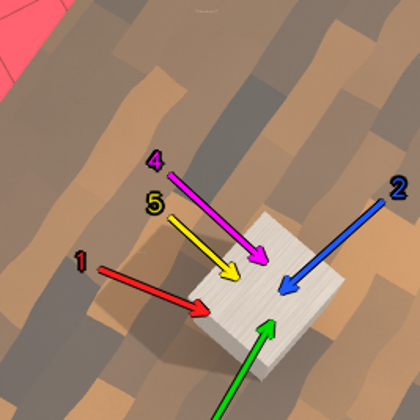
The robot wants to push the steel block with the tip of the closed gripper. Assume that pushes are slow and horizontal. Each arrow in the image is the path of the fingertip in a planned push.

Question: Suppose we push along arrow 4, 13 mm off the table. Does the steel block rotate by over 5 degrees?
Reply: Yes
